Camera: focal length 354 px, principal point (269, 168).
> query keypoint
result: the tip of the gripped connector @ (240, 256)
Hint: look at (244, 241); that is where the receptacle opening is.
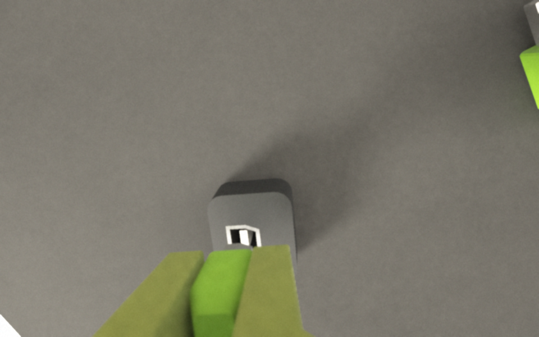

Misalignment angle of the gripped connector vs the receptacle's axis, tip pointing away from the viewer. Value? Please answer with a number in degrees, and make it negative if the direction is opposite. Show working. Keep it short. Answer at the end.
Tip at (240, 256)
30 mm back along its center line: (220, 319)
If it were straight, that would be at (218, 331)
The difference has a component of 11.5 px toward the viewer
At about 4.11 px/mm, that's 11.5 / 4.11 = 2.8 mm
Its back end leans asin(2.8 / 30) = 5° that way, so its tip points away from the viewer
Final answer: 5
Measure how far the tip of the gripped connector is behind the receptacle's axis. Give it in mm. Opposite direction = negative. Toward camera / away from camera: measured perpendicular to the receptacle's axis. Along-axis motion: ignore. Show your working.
Tip at (240, 256), receptacle at (244, 241)
Gap along the axis ≈ 10.0 mm
Pushed straight in, it lands at (245, 239)
Its miss has a component of 1.9 px toward the viewer
Scale that way ≈ 2.89 px/mm
Offset = 1.9 / 2.89 = 0.7 mm
Final answer: -0.7
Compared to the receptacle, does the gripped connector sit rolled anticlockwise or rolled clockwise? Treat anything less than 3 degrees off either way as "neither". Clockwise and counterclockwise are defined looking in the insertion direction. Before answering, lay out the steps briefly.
Across its tip, its midline runs from (228, 256) to (253, 255)
Matched to the receptacle, that would run from (228, 256) to (253, 255)
So it's rolled about 0°
Final answer: neither
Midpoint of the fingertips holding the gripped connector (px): (232, 287)
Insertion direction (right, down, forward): [0.07, -0.27, 0.96]
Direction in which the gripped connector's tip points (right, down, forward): [0.05, -0.18, 0.98]
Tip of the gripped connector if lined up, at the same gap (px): (239, 257)
